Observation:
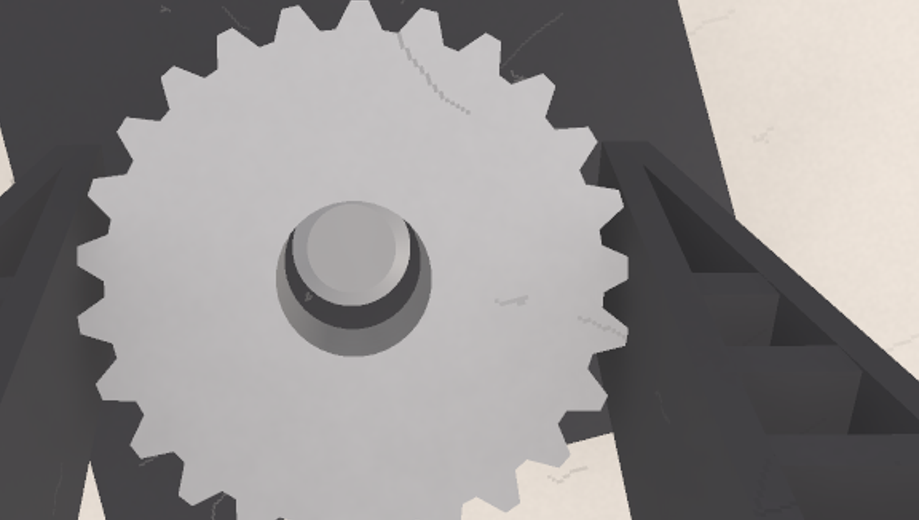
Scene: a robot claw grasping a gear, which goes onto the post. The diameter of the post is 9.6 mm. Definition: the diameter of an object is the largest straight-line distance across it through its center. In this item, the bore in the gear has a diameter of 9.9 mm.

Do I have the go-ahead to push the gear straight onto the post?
Yes. It's lined up and straight, so guide it straight on.
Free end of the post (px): [351, 248]
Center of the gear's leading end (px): [352, 261]
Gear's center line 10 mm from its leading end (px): [353, 275]
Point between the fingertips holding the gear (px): [351, 226]
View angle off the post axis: 5°
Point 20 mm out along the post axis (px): [351, 273]
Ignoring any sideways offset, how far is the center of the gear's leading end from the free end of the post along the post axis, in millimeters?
Unclear when looking along the axis: roughly 3 to 15 mm. A look from the side would help.
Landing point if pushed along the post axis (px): [352, 248]
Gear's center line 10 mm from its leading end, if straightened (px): [352, 275]
